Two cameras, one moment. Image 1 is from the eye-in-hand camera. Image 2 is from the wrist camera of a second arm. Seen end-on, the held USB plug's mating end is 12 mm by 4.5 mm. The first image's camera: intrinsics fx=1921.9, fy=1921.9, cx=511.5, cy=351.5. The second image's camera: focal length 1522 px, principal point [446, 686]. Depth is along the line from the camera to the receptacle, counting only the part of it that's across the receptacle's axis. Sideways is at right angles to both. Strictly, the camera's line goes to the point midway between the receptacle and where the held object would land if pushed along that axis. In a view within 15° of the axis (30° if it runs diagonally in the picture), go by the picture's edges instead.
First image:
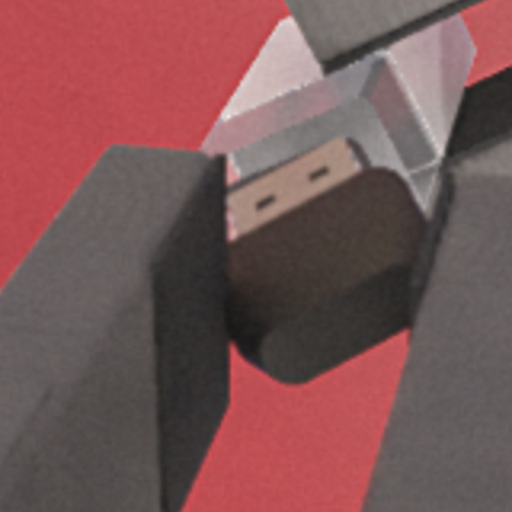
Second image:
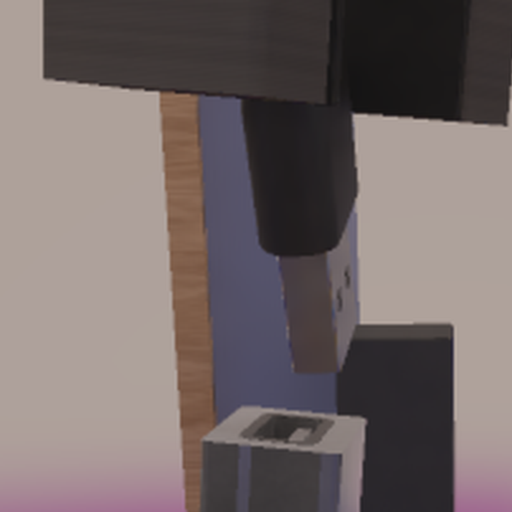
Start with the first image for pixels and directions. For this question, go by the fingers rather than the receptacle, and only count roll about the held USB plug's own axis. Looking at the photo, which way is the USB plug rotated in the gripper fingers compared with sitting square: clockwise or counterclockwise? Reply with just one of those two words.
counterclockwise
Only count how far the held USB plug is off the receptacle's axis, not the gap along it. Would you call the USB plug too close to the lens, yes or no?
Yes
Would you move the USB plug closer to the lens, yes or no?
No
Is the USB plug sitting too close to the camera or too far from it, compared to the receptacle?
Too close
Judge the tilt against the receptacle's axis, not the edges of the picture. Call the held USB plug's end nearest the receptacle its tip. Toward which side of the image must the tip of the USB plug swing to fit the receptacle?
Right
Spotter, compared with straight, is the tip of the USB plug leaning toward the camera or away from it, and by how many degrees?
Away from the camera, 9°
